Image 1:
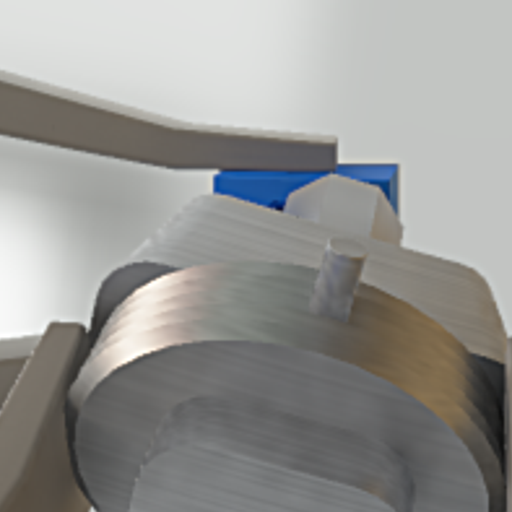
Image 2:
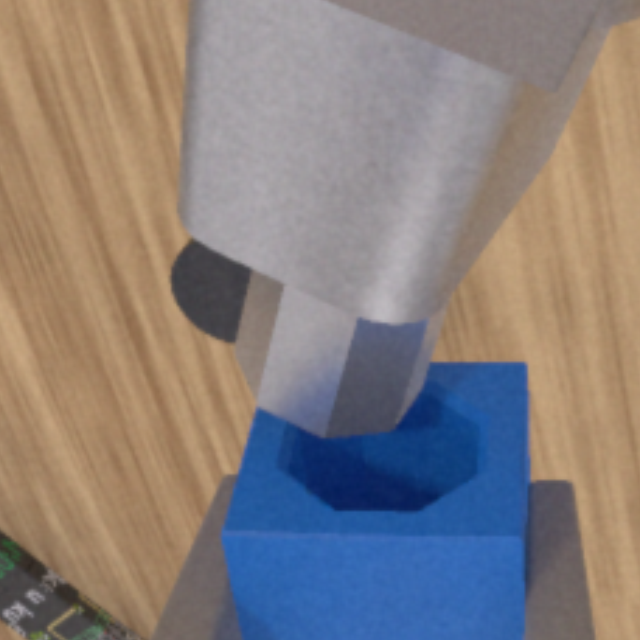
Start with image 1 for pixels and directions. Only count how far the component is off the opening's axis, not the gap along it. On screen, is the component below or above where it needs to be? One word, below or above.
above

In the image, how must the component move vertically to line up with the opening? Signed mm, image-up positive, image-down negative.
-6.3 mm

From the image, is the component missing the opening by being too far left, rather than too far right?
No

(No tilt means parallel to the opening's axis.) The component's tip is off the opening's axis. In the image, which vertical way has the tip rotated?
Up

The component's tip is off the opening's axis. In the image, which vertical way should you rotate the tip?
Down

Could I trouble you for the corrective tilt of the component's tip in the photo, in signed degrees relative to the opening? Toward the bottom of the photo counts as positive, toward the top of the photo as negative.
+17°
